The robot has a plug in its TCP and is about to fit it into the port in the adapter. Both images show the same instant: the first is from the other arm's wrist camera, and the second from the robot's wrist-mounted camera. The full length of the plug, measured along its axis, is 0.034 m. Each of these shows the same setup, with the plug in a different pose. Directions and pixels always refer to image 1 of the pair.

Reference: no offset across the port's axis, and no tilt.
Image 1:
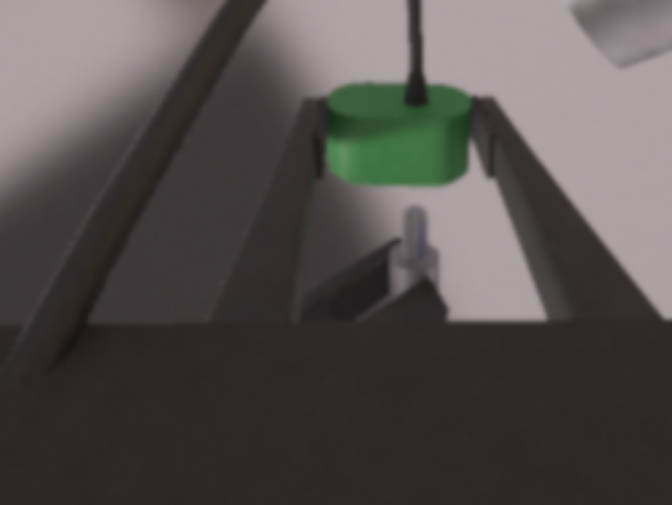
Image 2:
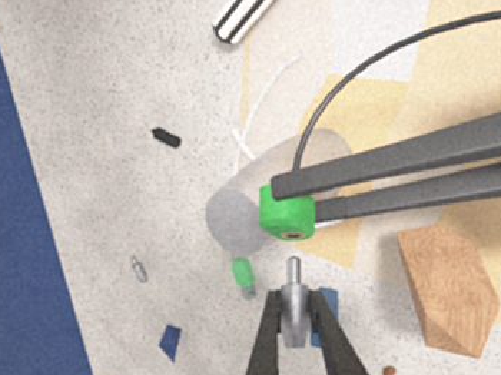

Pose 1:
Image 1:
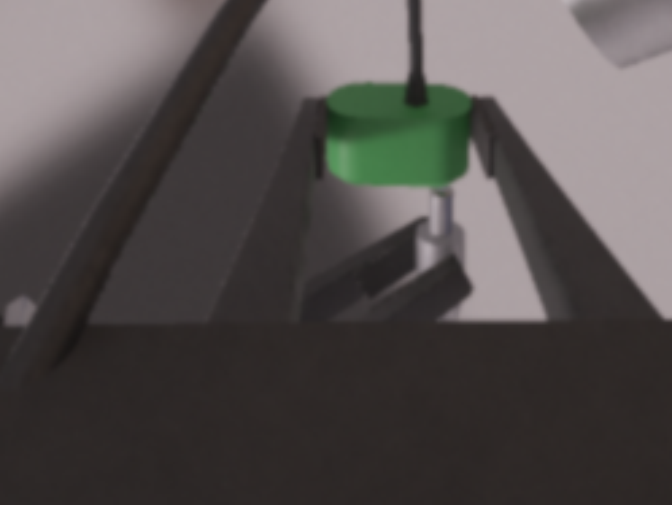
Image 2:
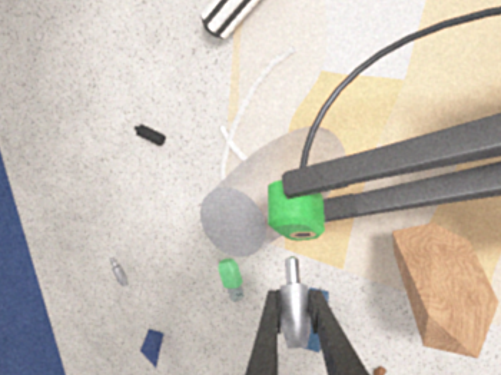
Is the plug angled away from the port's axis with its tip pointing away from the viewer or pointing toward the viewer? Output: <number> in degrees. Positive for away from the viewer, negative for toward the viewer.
+2
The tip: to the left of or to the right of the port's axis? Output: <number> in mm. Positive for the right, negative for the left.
+5.5
